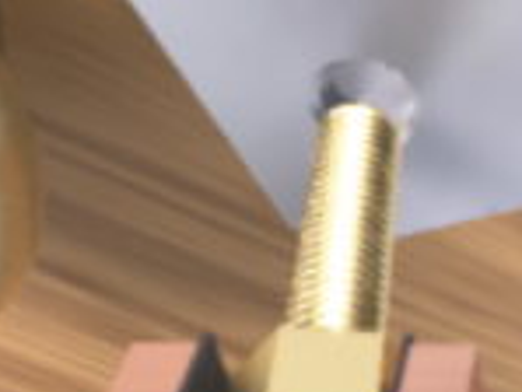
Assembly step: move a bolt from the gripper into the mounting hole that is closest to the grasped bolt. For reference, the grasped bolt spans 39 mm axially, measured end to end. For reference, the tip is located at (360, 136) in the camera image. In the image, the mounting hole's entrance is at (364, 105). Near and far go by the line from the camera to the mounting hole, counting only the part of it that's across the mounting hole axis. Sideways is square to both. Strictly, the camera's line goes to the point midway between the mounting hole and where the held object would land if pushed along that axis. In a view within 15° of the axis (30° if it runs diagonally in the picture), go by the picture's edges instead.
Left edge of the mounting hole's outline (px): (318, 89)
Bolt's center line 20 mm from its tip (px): (341, 283)
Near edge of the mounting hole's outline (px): (376, 70)
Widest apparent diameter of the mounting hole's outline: 96 px
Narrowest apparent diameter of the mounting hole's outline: 72 px
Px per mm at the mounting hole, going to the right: 10.8
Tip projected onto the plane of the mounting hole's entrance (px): (367, 116)
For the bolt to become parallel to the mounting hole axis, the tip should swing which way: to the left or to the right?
Right
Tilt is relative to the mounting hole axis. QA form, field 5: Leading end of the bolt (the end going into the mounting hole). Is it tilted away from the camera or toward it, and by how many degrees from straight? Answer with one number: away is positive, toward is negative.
3°
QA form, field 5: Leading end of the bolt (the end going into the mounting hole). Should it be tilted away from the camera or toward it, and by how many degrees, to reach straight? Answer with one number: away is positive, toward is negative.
-3°
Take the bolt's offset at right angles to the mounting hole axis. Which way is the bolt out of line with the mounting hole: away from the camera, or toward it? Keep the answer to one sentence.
It is out of line away from the camera.
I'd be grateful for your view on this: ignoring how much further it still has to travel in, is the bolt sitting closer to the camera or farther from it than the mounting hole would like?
farther
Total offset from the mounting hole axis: 1.4 mm
